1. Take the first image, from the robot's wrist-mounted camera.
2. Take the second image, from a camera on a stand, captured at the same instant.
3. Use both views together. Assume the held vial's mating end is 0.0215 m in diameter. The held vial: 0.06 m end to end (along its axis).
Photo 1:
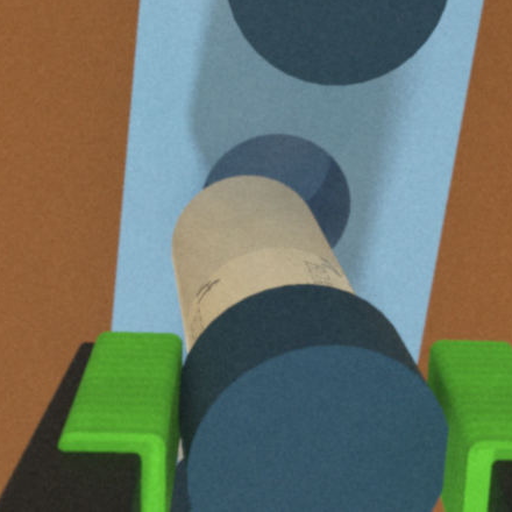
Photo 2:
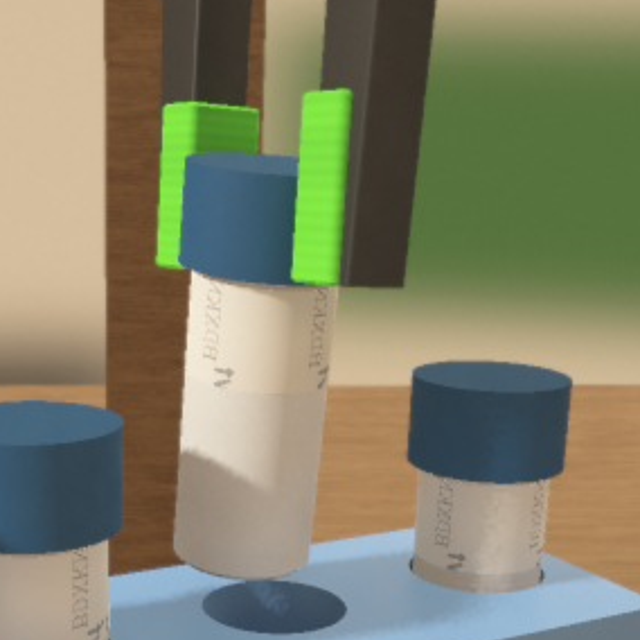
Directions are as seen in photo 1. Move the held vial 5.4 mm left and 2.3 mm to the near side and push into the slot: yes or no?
No. That move goes the wrong way. Swing the held vial's tail end 4.8° left, pivoting on its tip. Shift the held vial 5.4 mm right and 2.3 mm to the near side. Then guide it straight in.
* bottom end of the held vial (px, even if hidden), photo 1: (244, 243)
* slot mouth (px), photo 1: (276, 206)
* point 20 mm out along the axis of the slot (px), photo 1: (285, 256)
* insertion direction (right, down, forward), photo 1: [-0.09, -0.32, 0.94]
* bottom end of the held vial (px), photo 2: (240, 555)
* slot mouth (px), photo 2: (274, 605)
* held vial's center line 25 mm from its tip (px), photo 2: (254, 403)
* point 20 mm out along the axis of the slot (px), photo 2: (278, 483)
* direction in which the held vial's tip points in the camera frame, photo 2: [-0.07, 0.94, 0.34]
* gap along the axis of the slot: 7.4 mm
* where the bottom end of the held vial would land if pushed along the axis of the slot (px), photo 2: (239, 599)
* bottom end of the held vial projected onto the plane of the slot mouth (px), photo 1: (242, 225)
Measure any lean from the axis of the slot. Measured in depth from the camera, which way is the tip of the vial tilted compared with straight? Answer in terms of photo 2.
Away from the camera
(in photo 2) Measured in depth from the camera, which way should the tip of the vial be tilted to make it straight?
Toward the camera
